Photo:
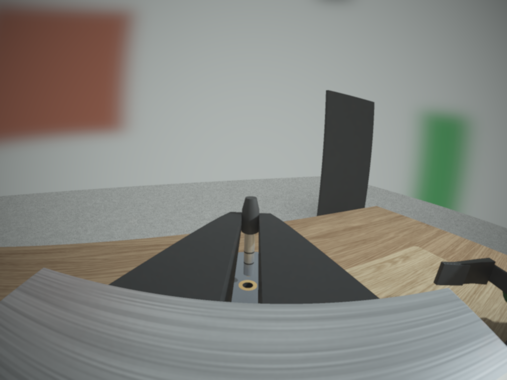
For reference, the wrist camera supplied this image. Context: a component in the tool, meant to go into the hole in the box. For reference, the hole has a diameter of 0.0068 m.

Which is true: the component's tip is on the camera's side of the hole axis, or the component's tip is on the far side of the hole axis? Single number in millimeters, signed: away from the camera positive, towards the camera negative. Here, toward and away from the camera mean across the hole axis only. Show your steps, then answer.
Leading end at (248, 274), hole at (247, 285)
Gap along the axis ≈ 6.2 mm
Pushed straight in, it lands at (248, 282)
Its miss has a component of 2.7 px away from the camera
Scale that way ≈ 0.89 px/mm
Offset = 2.7 / 0.89 = 3.0 mm
Answer: 3.0
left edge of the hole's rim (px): (242, 285)
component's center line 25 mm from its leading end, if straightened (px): (249, 238)
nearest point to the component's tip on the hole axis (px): (248, 277)
